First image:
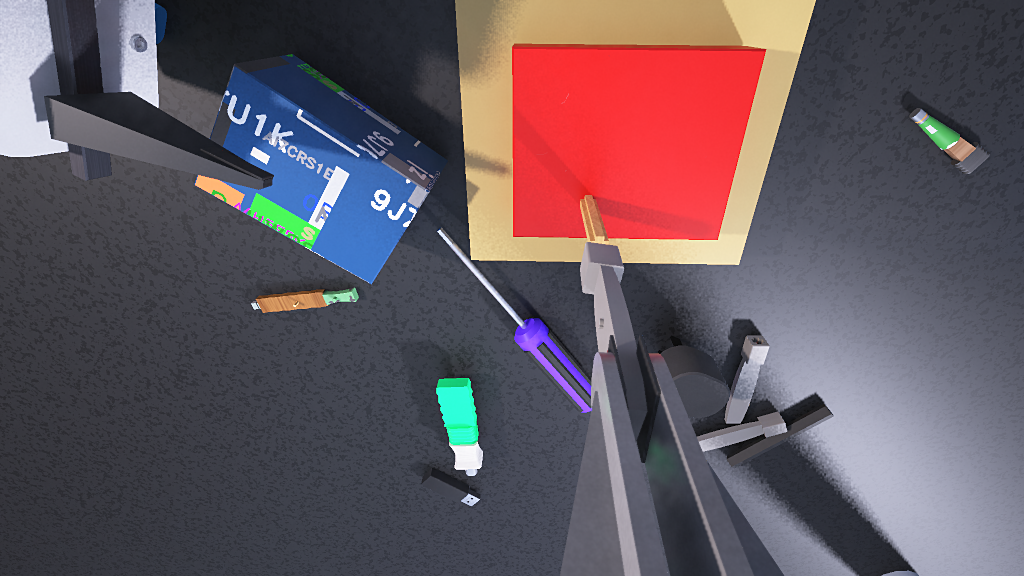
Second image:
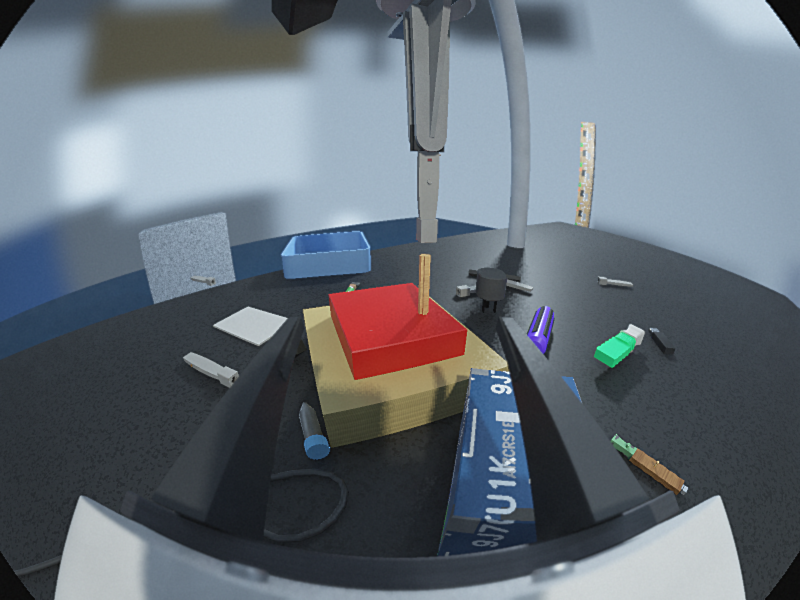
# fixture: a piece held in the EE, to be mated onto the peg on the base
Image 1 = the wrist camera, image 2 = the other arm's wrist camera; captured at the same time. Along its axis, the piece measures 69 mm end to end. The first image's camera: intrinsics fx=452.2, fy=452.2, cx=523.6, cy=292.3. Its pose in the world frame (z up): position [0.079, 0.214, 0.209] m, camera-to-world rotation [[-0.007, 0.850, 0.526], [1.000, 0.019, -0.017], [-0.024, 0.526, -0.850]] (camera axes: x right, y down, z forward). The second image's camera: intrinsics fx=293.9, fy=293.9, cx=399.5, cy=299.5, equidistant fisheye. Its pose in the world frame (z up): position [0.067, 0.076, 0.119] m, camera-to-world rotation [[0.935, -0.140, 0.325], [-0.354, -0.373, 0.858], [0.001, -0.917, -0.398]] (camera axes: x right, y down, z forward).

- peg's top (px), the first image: (599, 245)
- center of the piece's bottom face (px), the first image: (598, 258)
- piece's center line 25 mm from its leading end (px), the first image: (606, 300)
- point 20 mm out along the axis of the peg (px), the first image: (607, 274)
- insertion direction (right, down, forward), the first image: [0.02, -0.53, 0.85]
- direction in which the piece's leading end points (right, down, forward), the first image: [0.05, -0.52, 0.85]
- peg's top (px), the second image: (424, 255)
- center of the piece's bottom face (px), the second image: (426, 241)
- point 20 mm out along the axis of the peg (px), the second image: (425, 223)
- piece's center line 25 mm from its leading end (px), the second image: (427, 200)
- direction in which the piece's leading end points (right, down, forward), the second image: [0.00, 0.90, 0.43]
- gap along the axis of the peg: 9.3 mm
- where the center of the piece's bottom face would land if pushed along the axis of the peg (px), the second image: (425, 255)
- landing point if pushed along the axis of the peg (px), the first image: (595, 245)

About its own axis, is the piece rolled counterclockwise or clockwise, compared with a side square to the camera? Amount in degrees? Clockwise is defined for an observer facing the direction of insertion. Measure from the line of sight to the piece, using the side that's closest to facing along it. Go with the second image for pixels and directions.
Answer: Unclear from this view: somewhere between 14° counterclockwise and 43° counterclockwise. I'd look again from closer, or from another side.

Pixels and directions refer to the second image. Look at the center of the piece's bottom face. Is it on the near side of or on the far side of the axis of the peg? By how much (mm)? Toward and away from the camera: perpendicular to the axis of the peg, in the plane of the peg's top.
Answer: near side, 1.1 mm

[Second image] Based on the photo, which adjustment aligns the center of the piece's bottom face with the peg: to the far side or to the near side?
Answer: far side

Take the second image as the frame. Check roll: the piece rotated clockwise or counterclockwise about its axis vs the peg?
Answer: clockwise

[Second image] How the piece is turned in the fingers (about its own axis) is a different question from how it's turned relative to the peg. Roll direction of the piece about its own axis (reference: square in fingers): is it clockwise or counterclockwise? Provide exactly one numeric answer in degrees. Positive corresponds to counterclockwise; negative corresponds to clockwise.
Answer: -7

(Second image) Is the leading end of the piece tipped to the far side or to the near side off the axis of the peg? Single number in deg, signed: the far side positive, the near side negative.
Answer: 2

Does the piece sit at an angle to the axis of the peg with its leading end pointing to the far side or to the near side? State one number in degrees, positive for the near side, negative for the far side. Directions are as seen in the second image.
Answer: -2
